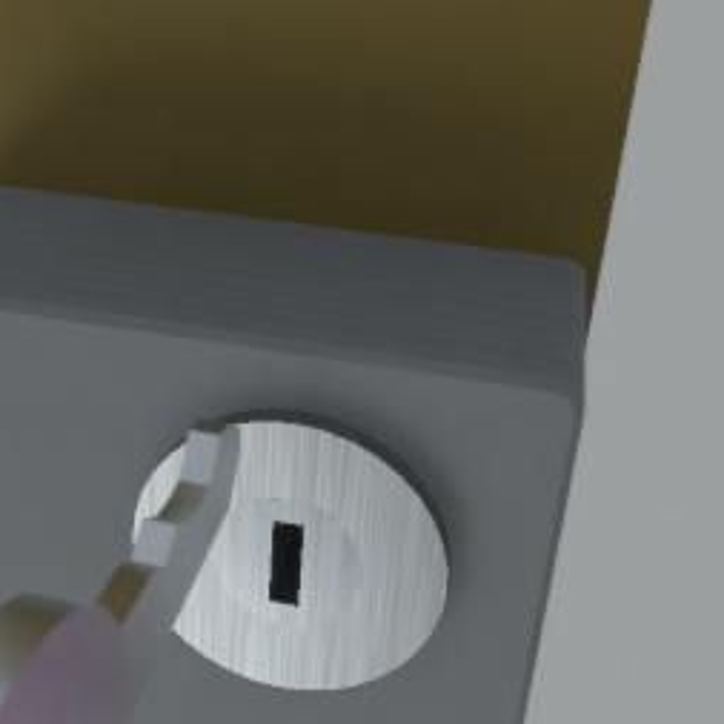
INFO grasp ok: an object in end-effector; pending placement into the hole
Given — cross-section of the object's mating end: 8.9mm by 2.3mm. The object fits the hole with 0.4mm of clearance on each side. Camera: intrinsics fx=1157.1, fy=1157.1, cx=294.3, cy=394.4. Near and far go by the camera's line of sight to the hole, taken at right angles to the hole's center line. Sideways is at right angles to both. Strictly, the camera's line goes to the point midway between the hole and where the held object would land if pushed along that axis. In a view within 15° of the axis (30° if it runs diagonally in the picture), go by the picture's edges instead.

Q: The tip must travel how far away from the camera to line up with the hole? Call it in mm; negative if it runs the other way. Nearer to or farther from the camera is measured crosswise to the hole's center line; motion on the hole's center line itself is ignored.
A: 19.8
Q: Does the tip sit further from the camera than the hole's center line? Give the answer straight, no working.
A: No
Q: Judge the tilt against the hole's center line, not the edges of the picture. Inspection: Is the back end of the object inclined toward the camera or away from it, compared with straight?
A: The back end is inclined 6° away from the camera.
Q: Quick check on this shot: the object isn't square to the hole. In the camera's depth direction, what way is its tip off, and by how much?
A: Toward the camera, 6°
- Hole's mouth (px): [286, 563]
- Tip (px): [225, 439]
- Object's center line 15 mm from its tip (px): [160, 565]
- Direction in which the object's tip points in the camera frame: [0.24, -0.53, 0.81]
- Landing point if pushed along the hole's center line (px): [270, 359]
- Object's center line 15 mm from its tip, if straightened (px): [164, 547]
